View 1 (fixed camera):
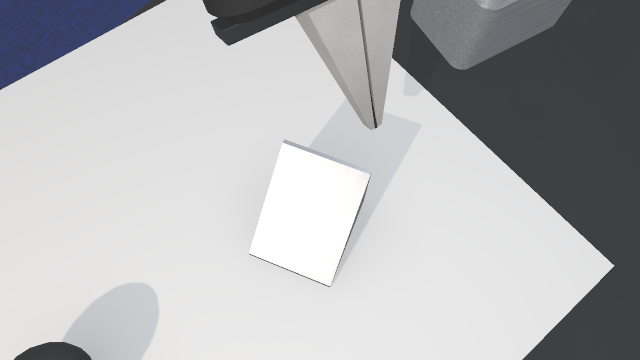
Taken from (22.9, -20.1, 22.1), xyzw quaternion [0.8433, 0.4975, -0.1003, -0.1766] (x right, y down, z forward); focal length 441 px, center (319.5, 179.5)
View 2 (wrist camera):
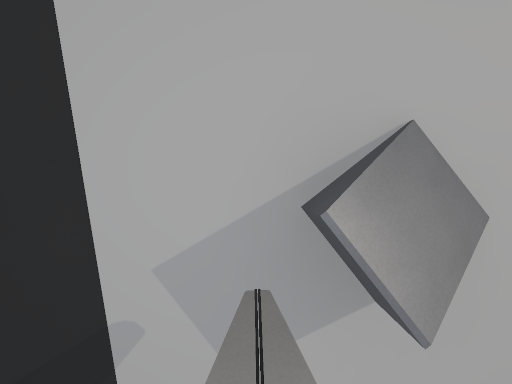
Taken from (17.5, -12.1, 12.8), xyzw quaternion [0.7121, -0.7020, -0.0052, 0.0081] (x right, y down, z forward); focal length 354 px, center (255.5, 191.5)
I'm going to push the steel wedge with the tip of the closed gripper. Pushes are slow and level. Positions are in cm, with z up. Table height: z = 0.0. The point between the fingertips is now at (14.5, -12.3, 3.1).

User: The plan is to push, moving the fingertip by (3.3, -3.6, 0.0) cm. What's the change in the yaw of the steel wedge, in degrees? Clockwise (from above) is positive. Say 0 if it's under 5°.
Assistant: 36

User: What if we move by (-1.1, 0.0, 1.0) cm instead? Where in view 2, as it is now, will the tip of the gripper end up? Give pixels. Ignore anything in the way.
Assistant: (257, 355)
